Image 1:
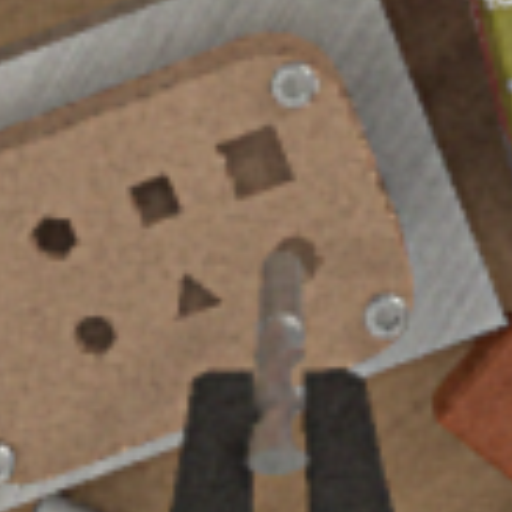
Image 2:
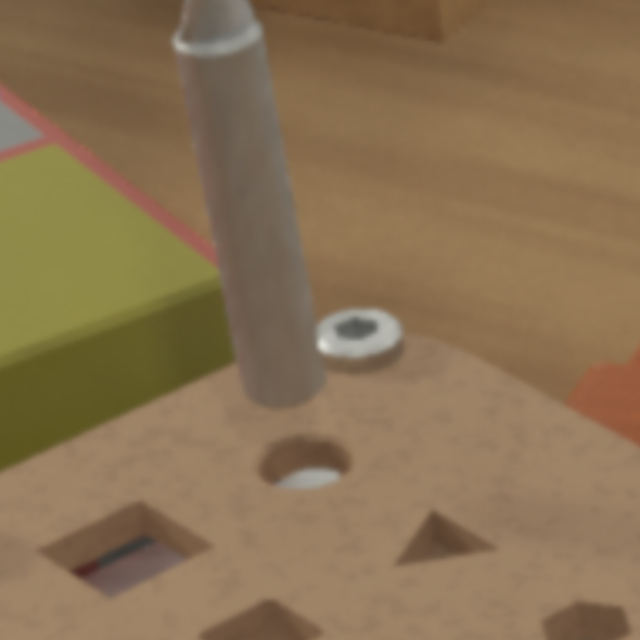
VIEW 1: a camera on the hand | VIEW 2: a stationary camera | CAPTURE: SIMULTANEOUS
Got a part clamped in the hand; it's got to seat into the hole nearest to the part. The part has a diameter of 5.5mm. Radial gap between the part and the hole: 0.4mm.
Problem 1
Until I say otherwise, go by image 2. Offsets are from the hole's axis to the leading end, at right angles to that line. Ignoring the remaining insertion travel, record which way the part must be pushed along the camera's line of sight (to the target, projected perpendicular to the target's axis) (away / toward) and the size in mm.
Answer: Away, 1.9 mm

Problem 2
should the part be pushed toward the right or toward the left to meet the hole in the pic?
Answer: toward the right

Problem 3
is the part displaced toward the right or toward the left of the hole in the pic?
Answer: toward the left

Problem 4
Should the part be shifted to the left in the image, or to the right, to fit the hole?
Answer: It should be shifted to the right.

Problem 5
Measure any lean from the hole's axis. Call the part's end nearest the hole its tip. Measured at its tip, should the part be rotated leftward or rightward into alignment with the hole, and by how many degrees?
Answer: Leftward, 3°
